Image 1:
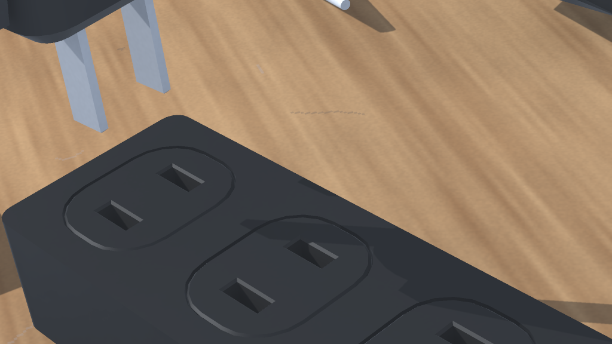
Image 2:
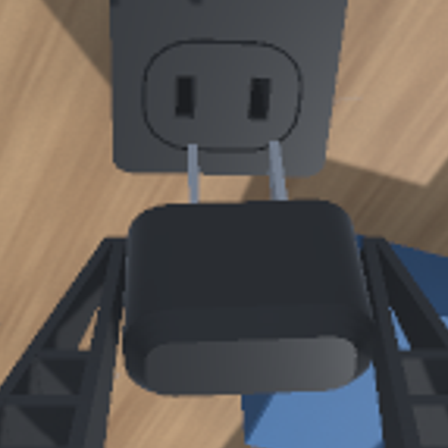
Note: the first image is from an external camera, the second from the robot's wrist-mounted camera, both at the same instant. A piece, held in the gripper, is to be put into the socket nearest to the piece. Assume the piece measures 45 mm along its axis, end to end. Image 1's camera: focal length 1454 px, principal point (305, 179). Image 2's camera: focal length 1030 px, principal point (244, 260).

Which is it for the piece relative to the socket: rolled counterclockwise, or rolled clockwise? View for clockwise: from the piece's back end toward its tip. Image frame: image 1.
Counterclockwise
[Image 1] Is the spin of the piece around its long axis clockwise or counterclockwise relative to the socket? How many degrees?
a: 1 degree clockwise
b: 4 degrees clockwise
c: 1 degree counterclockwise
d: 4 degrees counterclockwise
d
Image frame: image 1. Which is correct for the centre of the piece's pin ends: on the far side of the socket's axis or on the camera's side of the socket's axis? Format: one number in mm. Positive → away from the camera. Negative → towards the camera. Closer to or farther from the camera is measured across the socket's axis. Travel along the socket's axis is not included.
-0.5
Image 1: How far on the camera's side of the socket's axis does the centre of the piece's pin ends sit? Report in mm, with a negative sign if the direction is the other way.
0.5
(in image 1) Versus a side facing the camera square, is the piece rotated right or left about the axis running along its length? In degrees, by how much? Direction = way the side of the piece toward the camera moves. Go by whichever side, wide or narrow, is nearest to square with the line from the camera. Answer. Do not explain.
35 degrees right
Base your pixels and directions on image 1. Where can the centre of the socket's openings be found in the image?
(149, 196)
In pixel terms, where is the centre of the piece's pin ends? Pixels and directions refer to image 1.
(123, 106)
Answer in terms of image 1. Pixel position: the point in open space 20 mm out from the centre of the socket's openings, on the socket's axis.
(125, 90)
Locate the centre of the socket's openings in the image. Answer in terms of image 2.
(222, 98)
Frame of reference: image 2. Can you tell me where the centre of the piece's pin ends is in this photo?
(233, 157)
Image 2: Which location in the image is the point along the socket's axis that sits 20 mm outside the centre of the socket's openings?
(227, 166)
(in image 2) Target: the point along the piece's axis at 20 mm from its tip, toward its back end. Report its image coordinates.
(240, 238)
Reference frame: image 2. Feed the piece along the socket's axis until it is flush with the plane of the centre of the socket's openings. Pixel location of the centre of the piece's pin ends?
(228, 98)
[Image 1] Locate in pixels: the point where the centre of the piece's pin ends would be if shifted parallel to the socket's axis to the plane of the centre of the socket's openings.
(144, 199)
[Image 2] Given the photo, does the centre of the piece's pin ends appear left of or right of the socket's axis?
Right
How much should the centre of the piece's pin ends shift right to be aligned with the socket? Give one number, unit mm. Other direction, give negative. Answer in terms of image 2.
-1.0
